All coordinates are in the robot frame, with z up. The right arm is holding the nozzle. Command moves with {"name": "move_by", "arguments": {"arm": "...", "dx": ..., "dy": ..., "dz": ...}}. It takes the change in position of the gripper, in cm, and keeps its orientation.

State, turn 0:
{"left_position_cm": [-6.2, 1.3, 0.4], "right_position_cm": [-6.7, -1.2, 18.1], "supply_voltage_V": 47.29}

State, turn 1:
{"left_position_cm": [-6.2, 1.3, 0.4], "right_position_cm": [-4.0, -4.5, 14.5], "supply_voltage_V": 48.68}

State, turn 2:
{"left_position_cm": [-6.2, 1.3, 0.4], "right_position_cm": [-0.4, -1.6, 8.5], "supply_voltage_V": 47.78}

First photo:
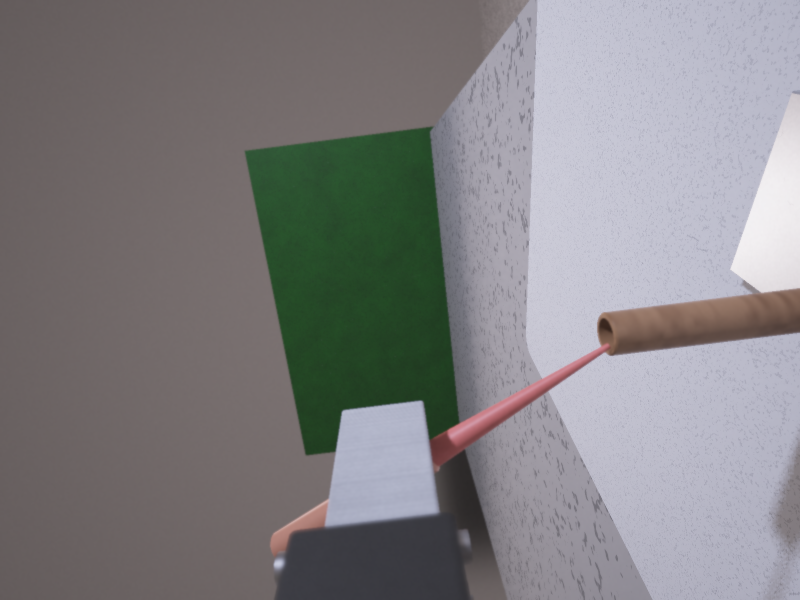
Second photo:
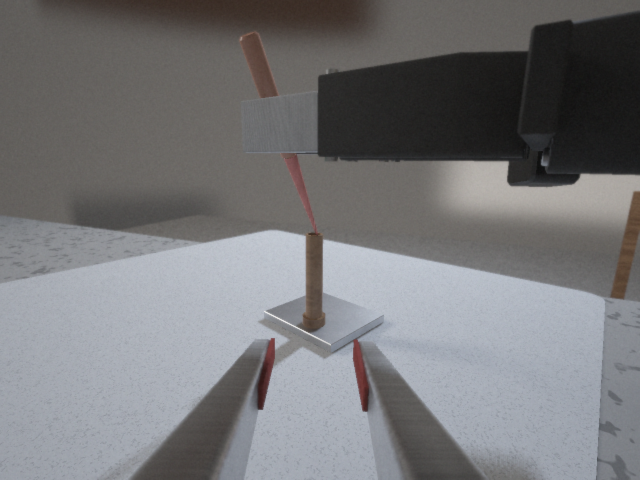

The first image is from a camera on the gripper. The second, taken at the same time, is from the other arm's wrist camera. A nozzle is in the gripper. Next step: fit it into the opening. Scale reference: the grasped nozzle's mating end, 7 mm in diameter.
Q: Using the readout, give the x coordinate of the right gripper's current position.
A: -0.4 cm
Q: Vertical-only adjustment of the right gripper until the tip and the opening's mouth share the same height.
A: {"name": "move_by", "arguments": {"arm": "right", "dx": 0.0, "dy": 0.0, "dz": 0.0}}
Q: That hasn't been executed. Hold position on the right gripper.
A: {"name": "move_by", "arguments": {"arm": "right", "dx": 0.0, "dy": 0.0, "dz": 0.0}}
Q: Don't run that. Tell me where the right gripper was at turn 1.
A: [-4.0, -4.5, 14.5]
